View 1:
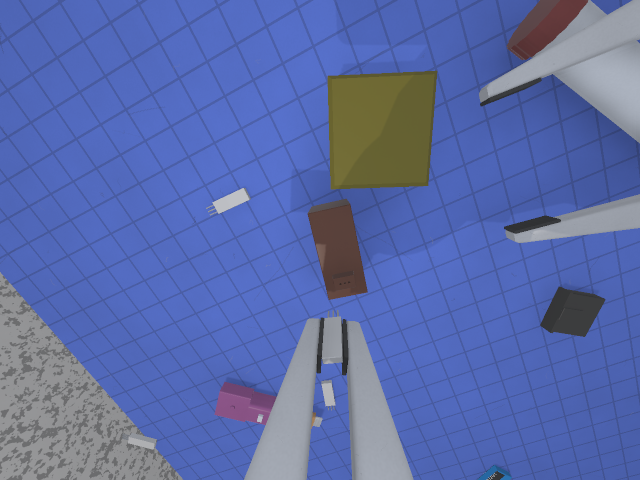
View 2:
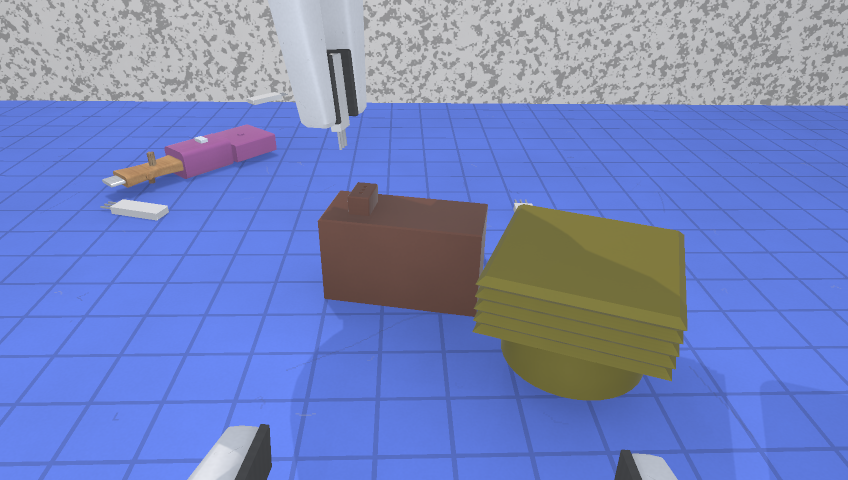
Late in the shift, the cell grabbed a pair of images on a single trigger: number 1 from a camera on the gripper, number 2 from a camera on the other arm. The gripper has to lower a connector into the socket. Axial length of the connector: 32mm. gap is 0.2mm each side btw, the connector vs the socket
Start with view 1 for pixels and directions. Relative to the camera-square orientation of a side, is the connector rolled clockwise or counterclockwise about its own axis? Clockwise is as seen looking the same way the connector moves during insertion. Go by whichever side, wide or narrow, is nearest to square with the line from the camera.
counterclockwise
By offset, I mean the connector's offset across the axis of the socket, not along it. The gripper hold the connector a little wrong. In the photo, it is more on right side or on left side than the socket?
Left side
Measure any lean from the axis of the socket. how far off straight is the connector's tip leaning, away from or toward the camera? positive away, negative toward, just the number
-6°
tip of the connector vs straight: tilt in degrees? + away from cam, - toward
-6°
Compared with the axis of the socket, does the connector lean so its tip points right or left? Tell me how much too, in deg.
right, 2°
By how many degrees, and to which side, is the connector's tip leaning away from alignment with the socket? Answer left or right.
2 degrees, right
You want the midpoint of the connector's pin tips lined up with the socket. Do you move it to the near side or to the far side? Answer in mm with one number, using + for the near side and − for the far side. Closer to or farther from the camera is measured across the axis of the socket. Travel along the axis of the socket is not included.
10.3
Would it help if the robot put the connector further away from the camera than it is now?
No
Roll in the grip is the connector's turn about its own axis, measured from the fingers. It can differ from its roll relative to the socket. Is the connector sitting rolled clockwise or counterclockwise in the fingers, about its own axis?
counterclockwise
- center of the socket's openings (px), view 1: (344, 283)
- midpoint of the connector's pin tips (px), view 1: (333, 311)
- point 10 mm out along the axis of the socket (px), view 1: (345, 291)
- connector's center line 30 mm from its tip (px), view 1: (332, 357)
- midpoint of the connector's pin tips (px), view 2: (343, 147)
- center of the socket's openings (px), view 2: (362, 189)
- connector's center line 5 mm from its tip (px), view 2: (341, 133)
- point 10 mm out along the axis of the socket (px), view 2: (361, 162)
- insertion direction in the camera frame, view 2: [-0.02, 0.87, 0.49]
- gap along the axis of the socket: 11.5 mm
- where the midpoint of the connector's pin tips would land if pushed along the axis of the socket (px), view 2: (345, 177)
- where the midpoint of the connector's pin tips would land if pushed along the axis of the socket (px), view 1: (333, 300)
